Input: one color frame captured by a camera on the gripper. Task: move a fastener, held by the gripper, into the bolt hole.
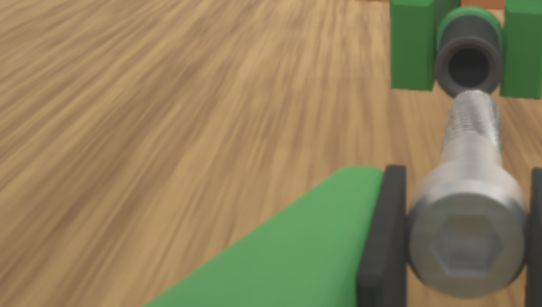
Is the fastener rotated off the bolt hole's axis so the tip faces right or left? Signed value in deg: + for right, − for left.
1.0

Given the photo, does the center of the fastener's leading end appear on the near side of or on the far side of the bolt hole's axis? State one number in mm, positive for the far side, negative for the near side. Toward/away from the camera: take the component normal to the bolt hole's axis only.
-1.4

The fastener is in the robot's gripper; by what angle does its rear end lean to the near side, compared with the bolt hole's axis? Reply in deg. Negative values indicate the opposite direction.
0.8

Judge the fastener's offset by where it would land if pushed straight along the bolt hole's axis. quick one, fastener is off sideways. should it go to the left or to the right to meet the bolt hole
to the left

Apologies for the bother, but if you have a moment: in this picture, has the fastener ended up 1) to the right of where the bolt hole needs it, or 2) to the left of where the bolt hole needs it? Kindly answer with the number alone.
1

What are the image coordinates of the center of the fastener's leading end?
(473, 113)

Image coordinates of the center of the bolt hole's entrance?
(468, 70)

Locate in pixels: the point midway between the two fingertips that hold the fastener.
(467, 240)

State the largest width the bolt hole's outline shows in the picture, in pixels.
42

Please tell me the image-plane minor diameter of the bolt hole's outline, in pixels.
40

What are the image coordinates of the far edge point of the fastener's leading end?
(473, 137)

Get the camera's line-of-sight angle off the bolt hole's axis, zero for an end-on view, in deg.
17.6

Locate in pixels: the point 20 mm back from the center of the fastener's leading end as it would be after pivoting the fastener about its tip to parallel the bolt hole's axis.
(473, 178)

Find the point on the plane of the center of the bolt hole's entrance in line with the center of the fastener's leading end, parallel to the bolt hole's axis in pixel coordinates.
(473, 63)

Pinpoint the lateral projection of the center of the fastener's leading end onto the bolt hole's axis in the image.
(466, 122)
